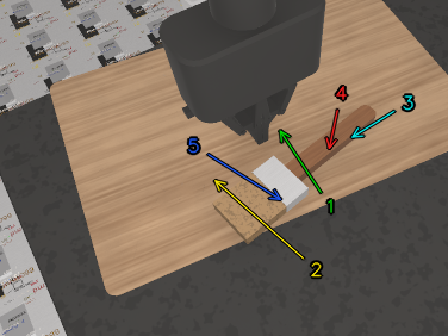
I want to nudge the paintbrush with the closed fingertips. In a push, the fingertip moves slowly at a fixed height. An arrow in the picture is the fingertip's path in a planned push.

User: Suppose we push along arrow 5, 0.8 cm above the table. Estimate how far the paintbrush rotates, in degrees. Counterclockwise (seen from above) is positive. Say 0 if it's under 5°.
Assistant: 23

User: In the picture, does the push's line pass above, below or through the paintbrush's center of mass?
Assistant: Below it

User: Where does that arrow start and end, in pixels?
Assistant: From [208, 154] to [280, 199]
